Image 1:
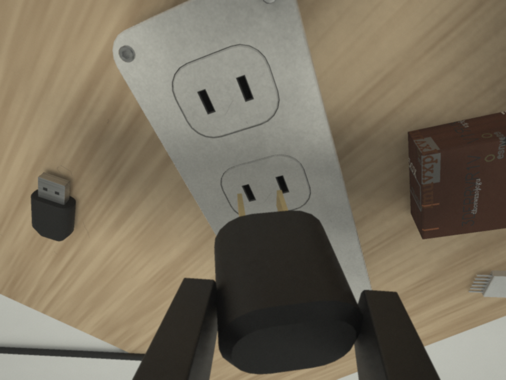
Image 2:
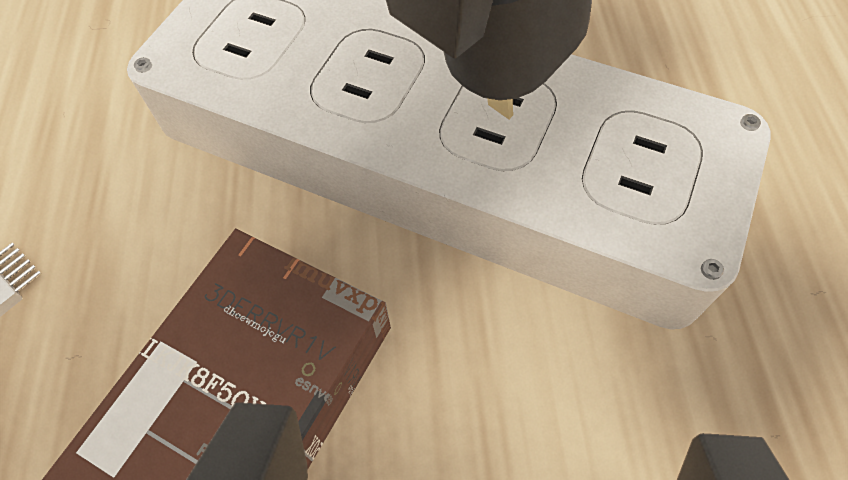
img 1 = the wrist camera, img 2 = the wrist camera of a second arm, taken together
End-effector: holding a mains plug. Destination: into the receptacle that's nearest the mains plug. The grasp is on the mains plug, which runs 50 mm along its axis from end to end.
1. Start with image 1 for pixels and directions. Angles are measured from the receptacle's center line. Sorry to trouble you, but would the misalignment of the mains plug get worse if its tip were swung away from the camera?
Yes
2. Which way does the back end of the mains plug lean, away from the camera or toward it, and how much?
Toward the camera, 2 degrees.
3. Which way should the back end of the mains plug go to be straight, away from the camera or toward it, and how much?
Away from the camera, 2 degrees.
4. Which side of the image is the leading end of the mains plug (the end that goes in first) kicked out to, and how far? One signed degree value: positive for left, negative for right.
12°
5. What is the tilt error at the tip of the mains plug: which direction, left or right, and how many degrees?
Left, 12°
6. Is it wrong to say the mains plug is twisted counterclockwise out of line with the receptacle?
Yes
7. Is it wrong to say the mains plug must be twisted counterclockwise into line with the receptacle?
No
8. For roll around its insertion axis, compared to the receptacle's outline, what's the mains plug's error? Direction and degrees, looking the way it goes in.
Clockwise 20°
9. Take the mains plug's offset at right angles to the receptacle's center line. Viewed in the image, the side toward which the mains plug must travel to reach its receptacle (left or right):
Right
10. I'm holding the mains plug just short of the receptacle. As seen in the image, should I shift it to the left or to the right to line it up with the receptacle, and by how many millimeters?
To the right, 1.7 mm
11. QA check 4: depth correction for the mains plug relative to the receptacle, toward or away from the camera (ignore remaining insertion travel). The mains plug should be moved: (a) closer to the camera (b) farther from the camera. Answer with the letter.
b
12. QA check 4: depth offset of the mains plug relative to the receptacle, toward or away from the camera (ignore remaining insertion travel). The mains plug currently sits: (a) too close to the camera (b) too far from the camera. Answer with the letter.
a
